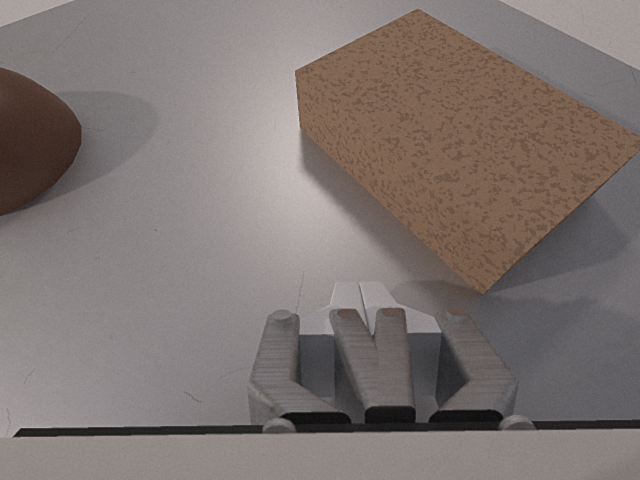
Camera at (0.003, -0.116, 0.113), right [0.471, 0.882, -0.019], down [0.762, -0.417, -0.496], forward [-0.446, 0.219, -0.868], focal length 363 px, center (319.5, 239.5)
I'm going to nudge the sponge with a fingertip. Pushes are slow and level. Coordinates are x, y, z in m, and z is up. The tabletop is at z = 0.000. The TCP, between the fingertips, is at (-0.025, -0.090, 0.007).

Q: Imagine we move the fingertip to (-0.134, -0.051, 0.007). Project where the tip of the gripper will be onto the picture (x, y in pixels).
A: (309, 68)

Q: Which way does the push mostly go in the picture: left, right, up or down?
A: up

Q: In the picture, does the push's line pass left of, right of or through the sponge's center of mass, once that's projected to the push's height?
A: Left of it

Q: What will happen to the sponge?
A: It slides, and turns clockwise by about 25° (seen from above).
